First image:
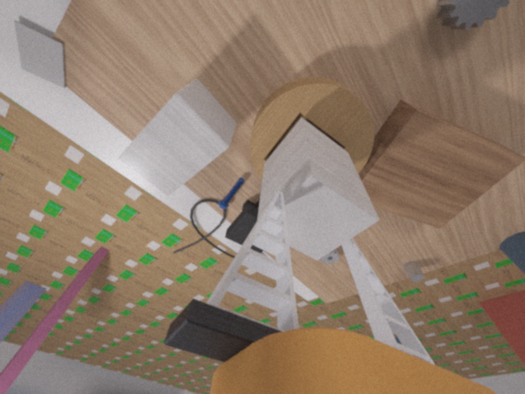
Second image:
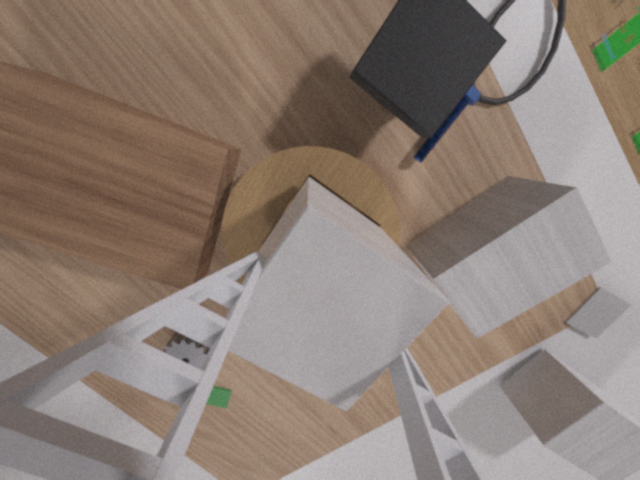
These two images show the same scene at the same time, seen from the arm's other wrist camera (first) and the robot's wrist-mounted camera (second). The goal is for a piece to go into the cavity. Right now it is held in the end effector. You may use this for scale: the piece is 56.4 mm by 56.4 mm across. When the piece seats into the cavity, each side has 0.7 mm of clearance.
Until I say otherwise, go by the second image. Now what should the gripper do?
It's lined up and straight, so push it straight in.
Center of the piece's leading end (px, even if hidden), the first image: (304, 157)
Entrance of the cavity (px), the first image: (303, 153)
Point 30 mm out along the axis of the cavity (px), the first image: (306, 168)
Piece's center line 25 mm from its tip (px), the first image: (306, 171)
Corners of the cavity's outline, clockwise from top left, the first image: (299, 112), (345, 147), (306, 186), (263, 159)
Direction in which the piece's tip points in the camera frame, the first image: [0.07, -0.63, 0.77]
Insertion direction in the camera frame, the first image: [0.04, -0.61, 0.79]
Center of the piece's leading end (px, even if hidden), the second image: (320, 239)
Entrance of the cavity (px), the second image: (320, 234)
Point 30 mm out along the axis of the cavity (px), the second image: (320, 251)
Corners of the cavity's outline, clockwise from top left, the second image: (309, 173), (381, 224), (330, 287), (261, 244)
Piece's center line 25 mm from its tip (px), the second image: (321, 253)
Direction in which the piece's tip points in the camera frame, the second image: [-0.04, -0.31, 0.95]
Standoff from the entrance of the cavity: 9 mm
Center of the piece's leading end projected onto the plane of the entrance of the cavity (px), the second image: (320, 234)
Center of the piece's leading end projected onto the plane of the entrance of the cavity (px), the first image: (303, 153)
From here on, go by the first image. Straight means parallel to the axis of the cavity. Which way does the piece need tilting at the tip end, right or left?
Left
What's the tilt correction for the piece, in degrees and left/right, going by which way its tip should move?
2° left
